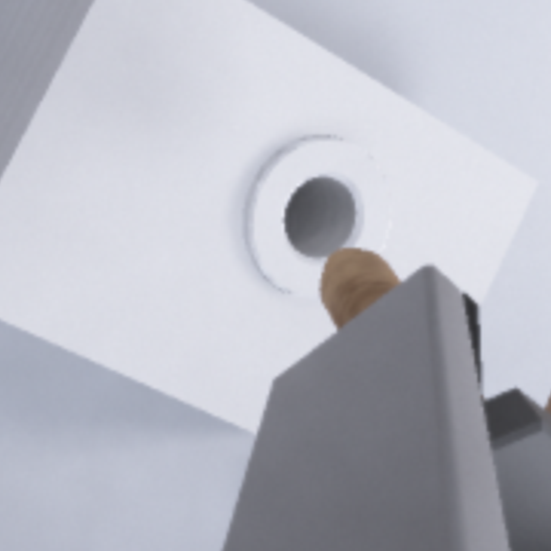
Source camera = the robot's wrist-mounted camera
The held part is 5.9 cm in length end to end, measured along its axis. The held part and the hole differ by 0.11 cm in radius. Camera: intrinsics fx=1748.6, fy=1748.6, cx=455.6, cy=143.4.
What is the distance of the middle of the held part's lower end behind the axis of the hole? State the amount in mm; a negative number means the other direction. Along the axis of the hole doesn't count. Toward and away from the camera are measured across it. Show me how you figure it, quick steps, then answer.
Tip at [348, 271], hole at [323, 218]
Gap along the axis ≈ 25.9 mm
Pushed straight in, it lands at [230, 229]
Its miss has a component of 84.2 px toward the viewer
Scale that way ≈ 7.61 px/mm
Offset = 84.2 / 7.61 = 11.1 mm
=> -11.1

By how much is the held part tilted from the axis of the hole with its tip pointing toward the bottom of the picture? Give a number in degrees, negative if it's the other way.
-12

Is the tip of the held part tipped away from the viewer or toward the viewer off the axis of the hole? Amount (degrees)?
16° away
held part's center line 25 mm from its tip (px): [404, 360]
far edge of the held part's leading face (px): [370, 281]
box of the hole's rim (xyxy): [287, 177, 358, 259]
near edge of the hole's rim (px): [289, 206]
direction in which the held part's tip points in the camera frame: [-0.25, -0.24, 0.94]
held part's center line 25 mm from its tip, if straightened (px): [492, 324]
